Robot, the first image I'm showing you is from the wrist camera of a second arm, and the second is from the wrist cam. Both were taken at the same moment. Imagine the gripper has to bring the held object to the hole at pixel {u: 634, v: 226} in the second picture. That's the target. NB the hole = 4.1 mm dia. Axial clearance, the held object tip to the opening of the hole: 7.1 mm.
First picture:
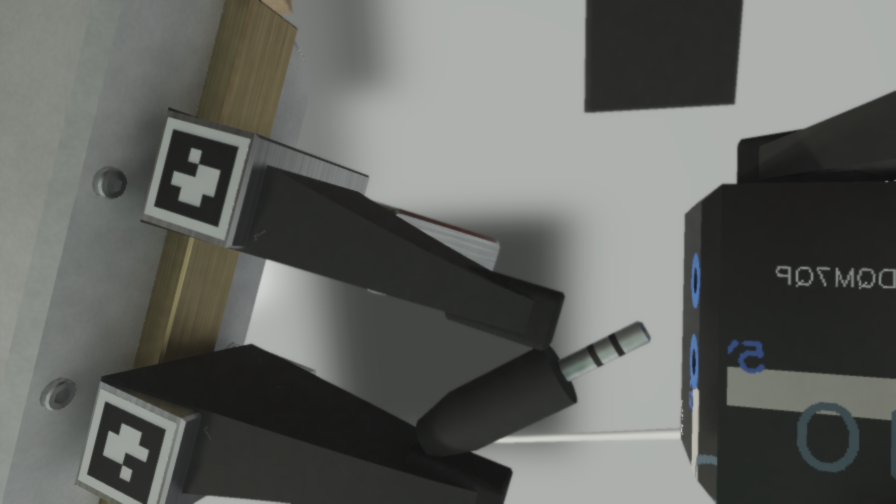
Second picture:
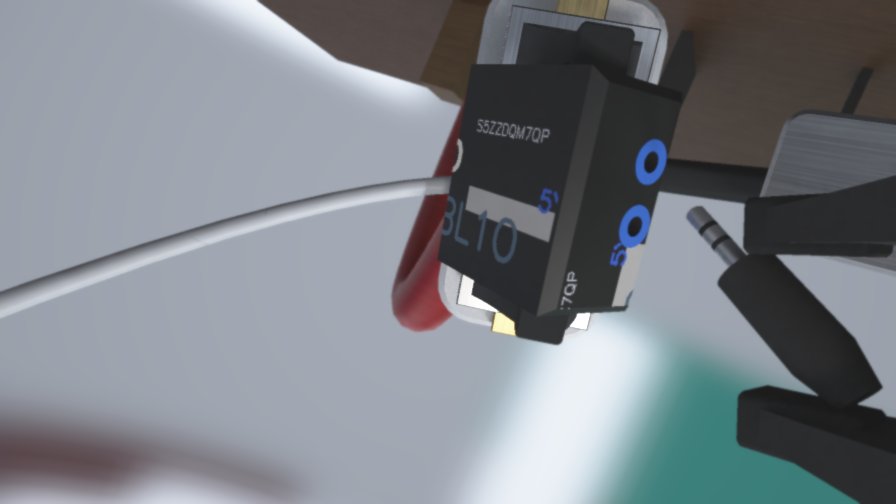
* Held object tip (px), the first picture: (646, 329)
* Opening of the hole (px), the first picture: (694, 361)
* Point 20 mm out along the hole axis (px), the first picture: (558, 351)
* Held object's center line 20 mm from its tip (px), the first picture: (526, 389)
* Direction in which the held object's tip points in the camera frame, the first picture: [0.83, -0.49, -0.26]
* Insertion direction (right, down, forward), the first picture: [0.96, 0.02, -0.29]
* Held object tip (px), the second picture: (692, 211)
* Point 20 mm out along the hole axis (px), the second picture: (735, 257)
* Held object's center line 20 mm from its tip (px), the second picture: (769, 296)
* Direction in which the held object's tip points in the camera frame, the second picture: [-0.35, -0.73, 0.59]
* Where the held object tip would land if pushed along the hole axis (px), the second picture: (660, 202)
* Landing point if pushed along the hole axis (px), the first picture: (700, 333)

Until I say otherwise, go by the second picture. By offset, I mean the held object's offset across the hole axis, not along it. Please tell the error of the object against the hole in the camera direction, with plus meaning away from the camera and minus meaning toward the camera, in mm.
+5 mm

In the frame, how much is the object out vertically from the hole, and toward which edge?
6 mm, toward the top edge

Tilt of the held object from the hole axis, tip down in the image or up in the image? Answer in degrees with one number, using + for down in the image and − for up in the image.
-31

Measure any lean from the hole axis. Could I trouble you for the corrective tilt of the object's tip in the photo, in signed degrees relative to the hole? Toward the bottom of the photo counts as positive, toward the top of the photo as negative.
+31°

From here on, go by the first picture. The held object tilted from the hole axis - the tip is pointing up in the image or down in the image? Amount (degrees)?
30° up

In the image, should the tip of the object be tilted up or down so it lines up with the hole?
down
